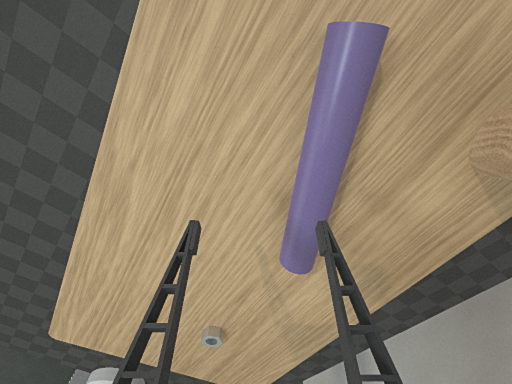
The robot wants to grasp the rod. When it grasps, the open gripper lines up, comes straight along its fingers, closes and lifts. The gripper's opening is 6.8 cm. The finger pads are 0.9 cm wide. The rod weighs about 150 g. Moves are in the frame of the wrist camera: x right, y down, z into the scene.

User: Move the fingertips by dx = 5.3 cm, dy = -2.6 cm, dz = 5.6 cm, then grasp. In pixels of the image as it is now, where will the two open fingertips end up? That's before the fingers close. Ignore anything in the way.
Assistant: (280, 183) and (362, 183)

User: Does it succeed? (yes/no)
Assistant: yes

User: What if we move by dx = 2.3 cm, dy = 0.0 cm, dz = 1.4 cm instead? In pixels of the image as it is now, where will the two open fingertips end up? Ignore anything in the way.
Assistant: (240, 220) and (345, 221)

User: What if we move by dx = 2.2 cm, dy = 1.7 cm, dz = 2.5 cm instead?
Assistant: (240, 243) and (338, 243)

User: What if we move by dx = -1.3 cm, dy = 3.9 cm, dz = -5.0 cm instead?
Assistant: (132, 348) and (315, 350)

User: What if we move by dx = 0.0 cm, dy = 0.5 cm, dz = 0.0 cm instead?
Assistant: (200, 232) and (316, 233)

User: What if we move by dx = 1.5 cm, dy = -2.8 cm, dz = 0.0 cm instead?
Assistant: (225, 177) and (341, 177)

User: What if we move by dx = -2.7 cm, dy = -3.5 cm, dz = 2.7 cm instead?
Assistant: (171, 169) and (267, 169)

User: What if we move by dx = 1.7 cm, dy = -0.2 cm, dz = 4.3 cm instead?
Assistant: (235, 213) and (323, 213)

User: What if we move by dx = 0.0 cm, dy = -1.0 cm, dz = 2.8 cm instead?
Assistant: (209, 204) and (306, 205)
